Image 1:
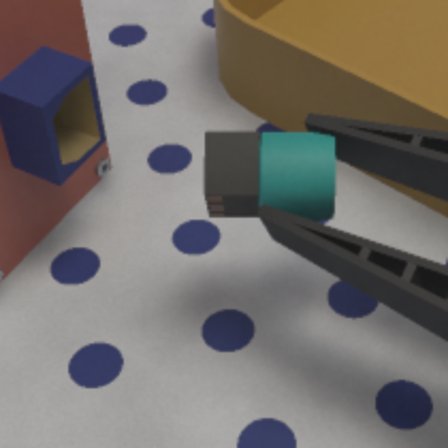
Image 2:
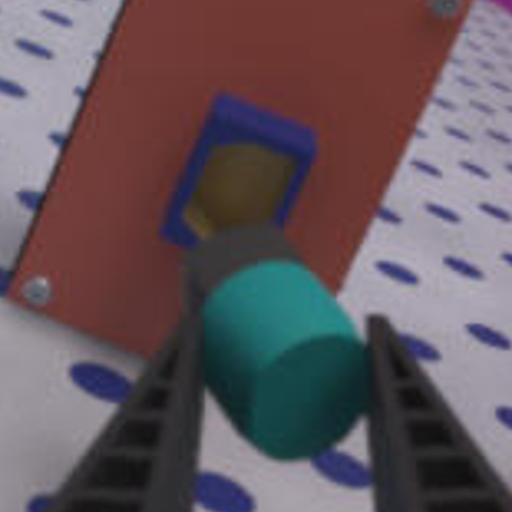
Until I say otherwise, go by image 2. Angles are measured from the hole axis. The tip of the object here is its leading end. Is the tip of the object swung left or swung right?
It's swung left.
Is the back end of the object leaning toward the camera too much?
No
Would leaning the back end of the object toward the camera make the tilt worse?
No
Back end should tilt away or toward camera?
toward
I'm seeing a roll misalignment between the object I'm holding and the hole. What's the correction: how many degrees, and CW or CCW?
23° CW
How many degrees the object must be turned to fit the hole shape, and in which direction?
23° clockwise
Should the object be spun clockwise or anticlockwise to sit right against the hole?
clockwise
